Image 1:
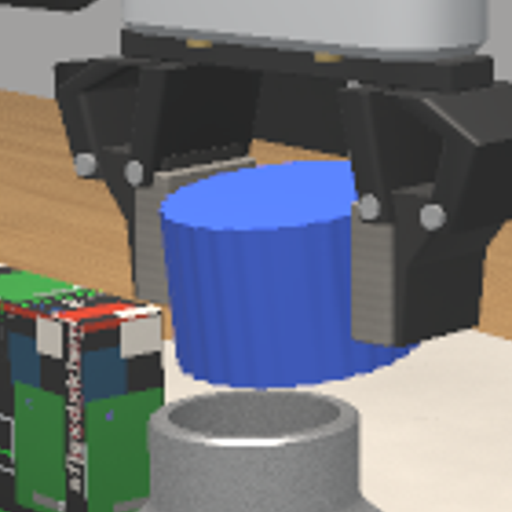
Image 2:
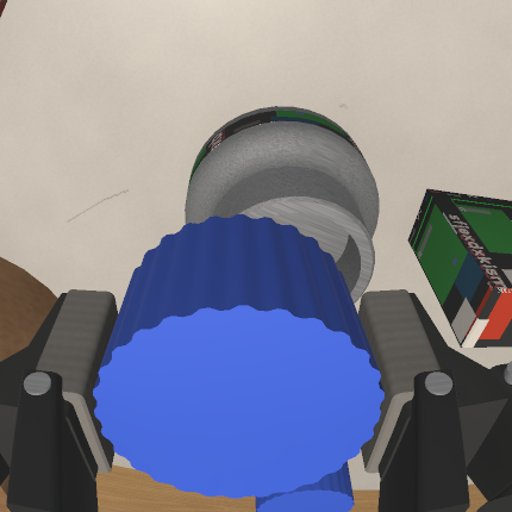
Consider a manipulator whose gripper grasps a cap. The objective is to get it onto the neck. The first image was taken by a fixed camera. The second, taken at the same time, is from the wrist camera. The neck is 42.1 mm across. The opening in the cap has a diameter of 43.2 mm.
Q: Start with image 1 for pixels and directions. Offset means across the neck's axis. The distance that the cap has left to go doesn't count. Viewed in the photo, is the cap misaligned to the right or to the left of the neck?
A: Right
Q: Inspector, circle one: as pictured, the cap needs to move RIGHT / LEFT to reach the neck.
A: Left
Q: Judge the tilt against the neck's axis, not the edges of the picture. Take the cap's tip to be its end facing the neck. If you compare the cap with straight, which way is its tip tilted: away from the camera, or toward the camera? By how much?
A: Away from the camera, 5 degrees
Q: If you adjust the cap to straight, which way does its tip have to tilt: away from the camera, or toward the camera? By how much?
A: Toward the camera, 5 degrees
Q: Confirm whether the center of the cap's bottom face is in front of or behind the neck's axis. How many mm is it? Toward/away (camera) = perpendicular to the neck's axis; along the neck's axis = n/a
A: In front, 9.5 mm
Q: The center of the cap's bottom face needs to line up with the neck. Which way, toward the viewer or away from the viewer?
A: Away
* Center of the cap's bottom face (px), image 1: (300, 346)
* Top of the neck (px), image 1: (254, 413)
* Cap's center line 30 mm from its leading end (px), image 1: (284, 199)
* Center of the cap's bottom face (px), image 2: (237, 315)
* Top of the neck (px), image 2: (291, 273)
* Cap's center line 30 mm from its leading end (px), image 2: (238, 417)
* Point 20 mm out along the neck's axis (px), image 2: (300, 330)
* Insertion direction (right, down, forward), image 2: [0.00, -0.41, 0.91]
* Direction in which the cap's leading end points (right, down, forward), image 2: [-0.01, -0.29, 0.96]
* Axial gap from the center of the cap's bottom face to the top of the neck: 15.6 mm
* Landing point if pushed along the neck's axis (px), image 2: (237, 272)
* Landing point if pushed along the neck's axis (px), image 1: (301, 424)
